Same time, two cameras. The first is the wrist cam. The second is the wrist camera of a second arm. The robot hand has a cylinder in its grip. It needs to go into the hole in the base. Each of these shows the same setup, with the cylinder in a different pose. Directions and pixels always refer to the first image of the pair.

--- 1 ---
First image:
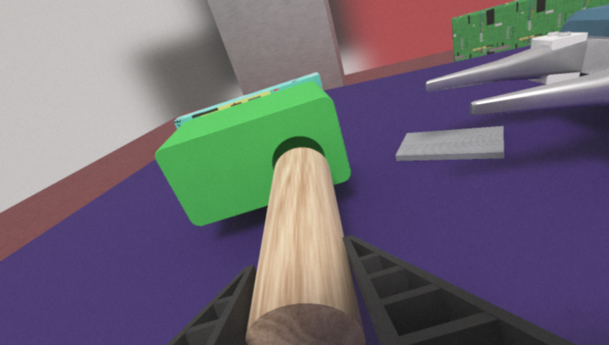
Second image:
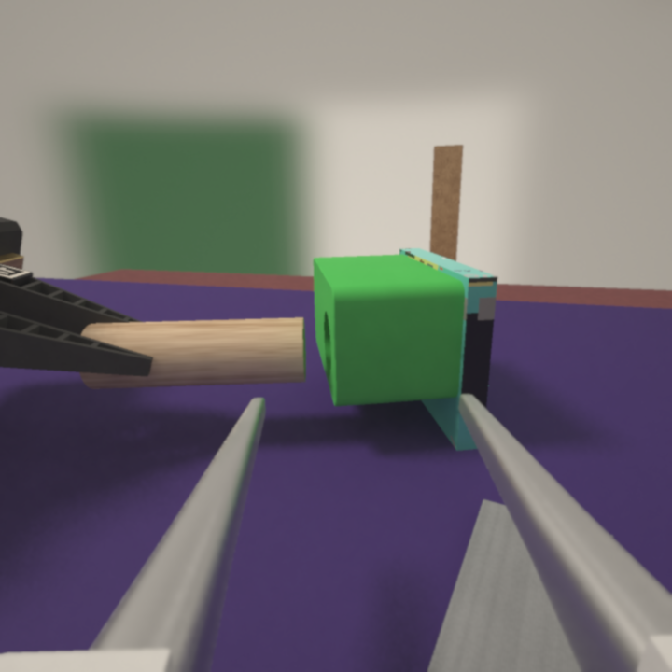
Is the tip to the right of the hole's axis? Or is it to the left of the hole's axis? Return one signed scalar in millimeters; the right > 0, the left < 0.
0

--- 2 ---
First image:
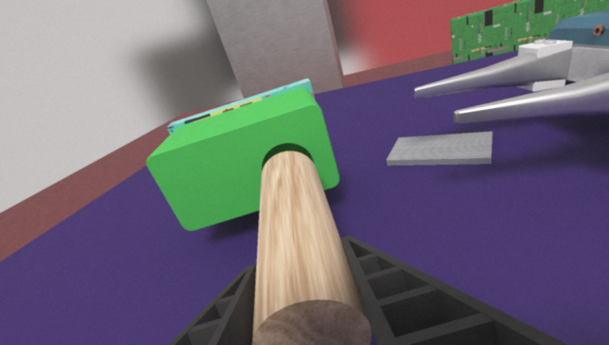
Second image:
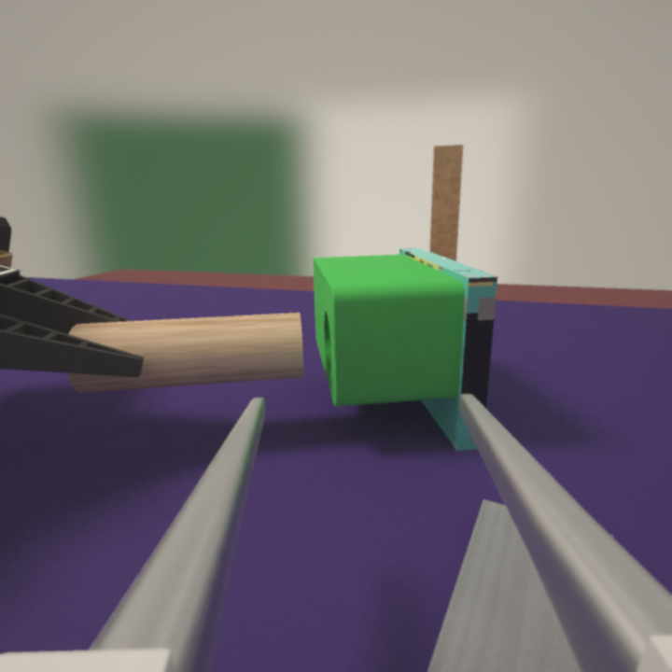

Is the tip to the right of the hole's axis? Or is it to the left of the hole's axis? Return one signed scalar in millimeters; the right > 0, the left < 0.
0

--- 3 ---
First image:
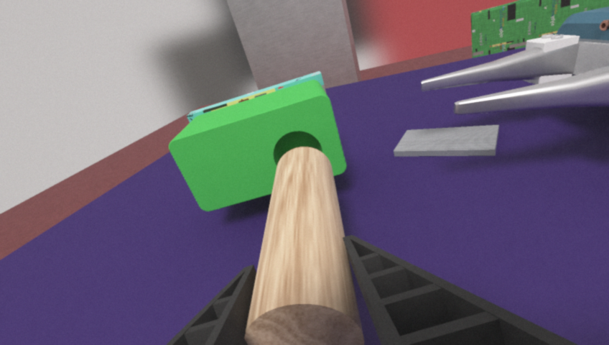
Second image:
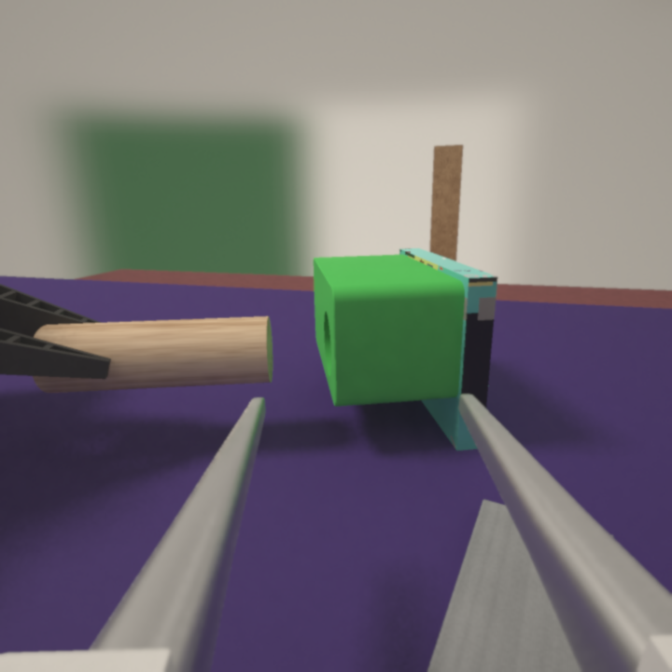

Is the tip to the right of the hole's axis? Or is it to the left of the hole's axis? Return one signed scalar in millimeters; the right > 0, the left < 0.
+2

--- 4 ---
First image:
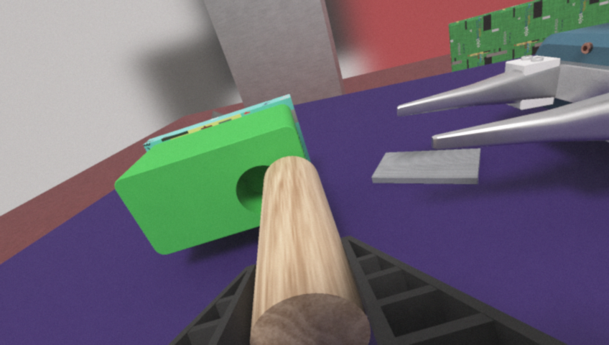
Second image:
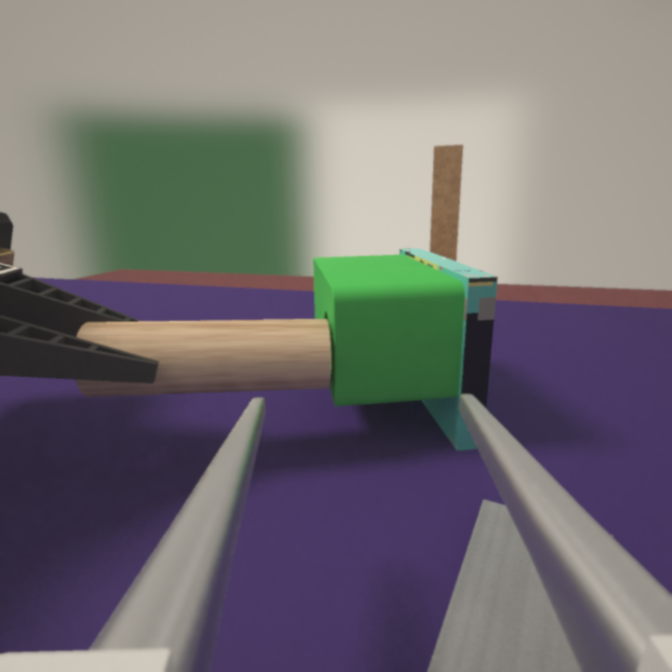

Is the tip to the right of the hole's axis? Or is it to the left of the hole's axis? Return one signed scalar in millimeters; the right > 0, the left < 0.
+14

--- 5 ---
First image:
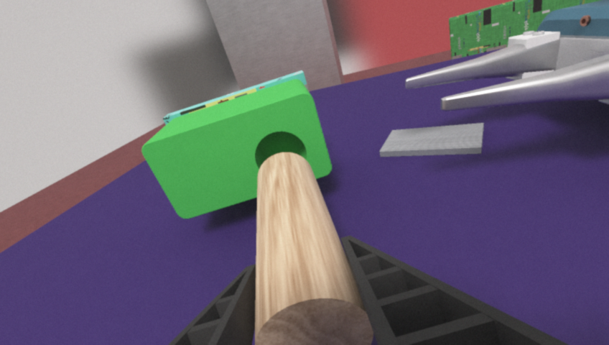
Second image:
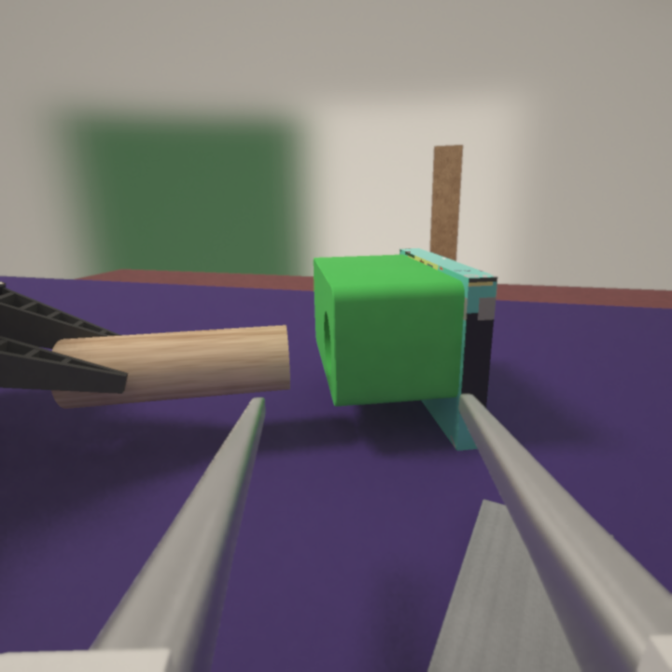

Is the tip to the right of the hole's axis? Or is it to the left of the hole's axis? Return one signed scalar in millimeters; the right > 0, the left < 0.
+1

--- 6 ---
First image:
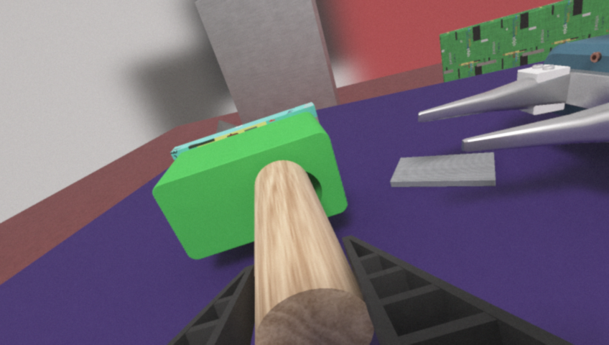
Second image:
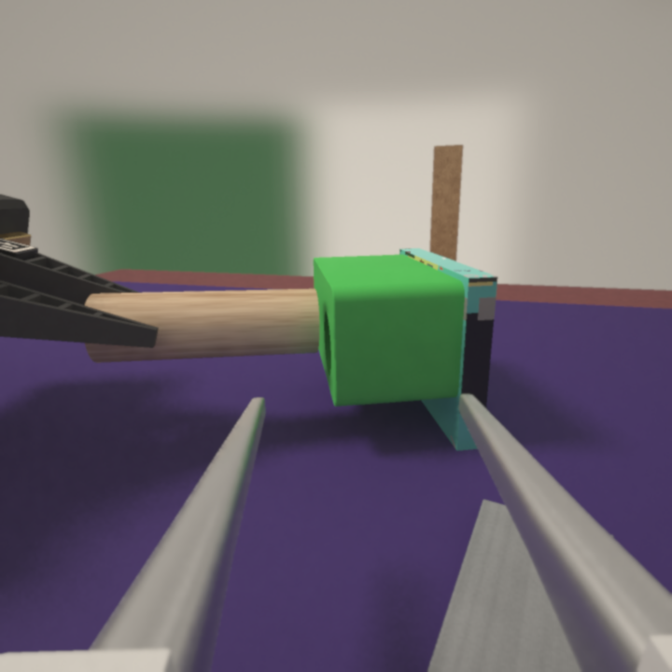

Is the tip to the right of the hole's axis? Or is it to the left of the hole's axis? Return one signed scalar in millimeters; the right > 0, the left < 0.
-6
